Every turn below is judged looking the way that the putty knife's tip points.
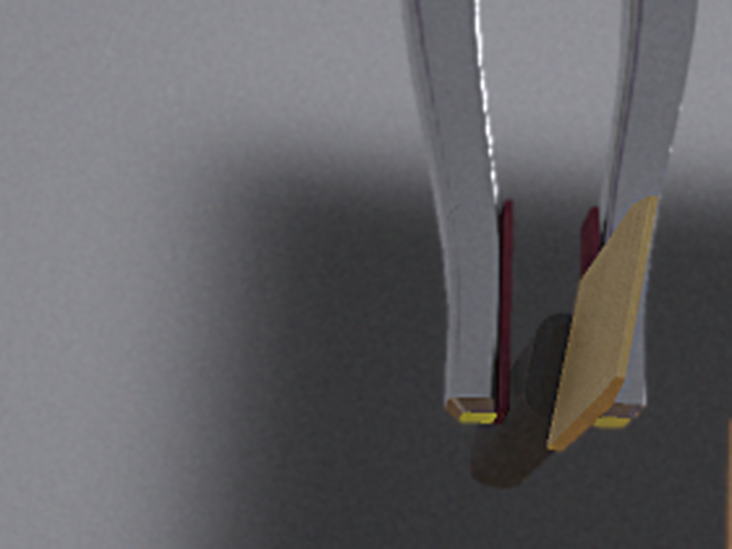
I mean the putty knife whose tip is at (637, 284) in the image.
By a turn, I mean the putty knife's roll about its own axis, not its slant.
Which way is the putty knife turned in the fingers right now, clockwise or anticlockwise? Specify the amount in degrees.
9.9° anticlockwise
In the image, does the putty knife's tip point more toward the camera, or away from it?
Toward
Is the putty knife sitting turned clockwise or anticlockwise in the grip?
Anticlockwise
